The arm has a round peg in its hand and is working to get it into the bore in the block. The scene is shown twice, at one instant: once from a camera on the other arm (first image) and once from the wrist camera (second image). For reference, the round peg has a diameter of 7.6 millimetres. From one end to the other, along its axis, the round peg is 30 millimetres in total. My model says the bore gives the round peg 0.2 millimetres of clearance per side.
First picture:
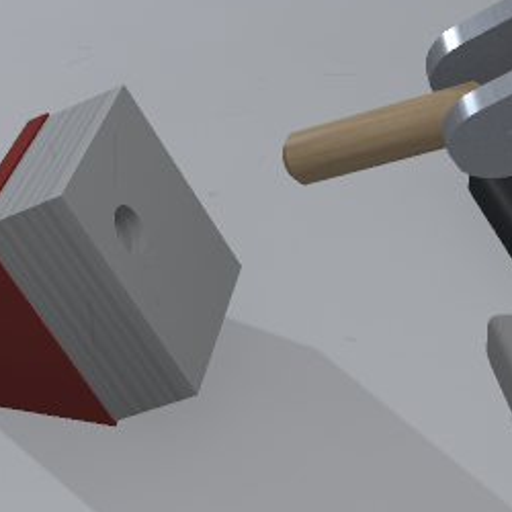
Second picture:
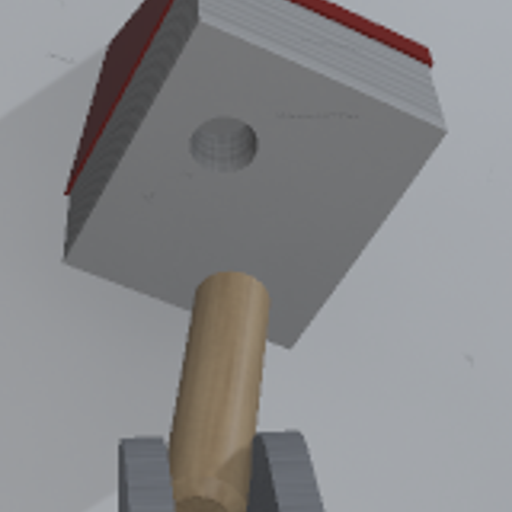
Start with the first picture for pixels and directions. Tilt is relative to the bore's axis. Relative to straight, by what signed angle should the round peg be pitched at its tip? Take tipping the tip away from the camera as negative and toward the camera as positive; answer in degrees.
+5°

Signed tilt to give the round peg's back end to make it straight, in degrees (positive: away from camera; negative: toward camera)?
+5°

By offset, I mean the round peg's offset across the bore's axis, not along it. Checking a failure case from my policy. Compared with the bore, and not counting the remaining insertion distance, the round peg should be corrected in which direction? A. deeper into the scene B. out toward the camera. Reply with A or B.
A

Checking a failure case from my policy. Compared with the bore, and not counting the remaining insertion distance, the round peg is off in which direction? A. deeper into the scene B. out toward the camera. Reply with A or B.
B

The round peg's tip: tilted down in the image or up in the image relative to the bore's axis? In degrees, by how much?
up, 5°

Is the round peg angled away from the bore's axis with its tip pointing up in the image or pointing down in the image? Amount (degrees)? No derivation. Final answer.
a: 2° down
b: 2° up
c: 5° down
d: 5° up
d

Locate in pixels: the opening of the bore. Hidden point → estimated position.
(130, 230)

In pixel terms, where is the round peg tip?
(291, 160)

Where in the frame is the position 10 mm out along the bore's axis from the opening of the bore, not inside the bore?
(185, 209)

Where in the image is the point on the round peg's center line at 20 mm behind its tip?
(419, 125)

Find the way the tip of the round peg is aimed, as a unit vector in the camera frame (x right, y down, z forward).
[-0.84, 0.26, 0.48]

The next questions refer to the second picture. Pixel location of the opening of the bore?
(223, 145)

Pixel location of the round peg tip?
(233, 293)

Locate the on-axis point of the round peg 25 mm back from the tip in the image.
(207, 474)

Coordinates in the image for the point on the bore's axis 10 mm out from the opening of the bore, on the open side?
(226, 195)

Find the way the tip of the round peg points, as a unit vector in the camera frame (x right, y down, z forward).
[0.22, -0.63, 0.75]

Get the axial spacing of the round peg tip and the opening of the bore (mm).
29.1 mm

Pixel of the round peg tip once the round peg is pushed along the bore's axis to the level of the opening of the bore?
(224, 133)

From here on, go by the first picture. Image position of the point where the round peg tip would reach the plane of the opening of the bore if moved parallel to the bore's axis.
(123, 225)
